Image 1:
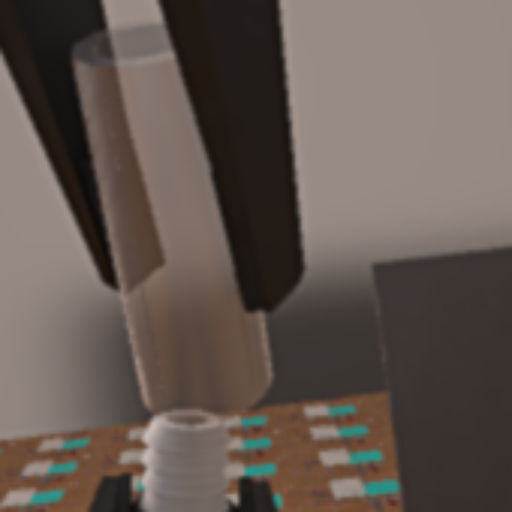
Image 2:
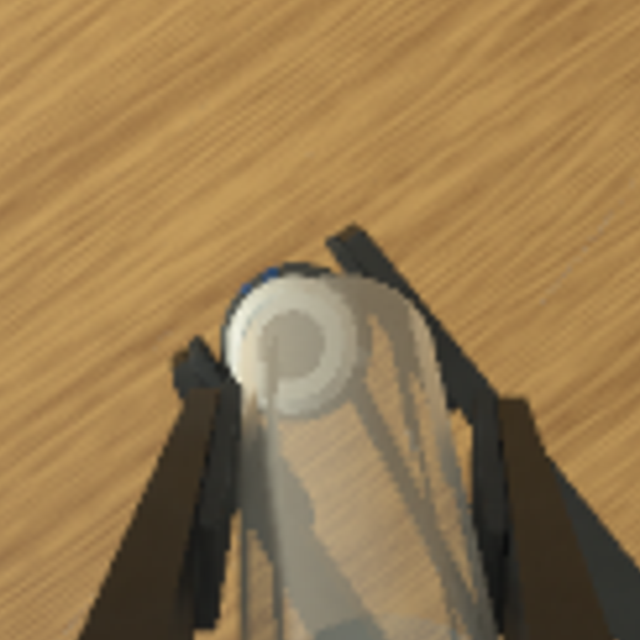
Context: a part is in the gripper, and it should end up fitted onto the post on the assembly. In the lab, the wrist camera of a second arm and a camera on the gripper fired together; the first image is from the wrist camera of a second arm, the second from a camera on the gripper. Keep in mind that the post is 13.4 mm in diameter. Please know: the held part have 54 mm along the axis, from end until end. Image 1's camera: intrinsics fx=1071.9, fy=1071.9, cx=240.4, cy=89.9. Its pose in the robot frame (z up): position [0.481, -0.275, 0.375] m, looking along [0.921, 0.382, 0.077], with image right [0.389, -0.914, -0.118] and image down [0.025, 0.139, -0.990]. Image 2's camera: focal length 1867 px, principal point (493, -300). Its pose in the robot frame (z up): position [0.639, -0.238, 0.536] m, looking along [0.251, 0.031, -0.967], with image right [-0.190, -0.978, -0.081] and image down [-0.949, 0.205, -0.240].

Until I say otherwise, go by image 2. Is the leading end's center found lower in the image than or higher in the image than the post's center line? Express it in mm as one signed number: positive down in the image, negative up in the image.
2
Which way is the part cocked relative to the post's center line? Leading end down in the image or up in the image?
Up
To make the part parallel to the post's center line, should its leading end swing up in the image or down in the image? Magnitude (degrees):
25° down
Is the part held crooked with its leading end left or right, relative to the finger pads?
Left
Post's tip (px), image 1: (188, 419)
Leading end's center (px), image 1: (207, 383)
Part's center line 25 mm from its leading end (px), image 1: (180, 234)
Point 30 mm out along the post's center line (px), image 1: (196, 220)
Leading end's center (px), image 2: (336, 366)
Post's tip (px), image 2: (291, 345)
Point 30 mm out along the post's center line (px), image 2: (278, 354)
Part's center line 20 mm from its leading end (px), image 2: (348, 478)
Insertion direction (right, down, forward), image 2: [-0.07, 0.30, 0.95]
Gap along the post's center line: 7 mm
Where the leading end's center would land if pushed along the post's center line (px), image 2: (337, 364)
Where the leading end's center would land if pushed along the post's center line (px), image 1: (205, 427)
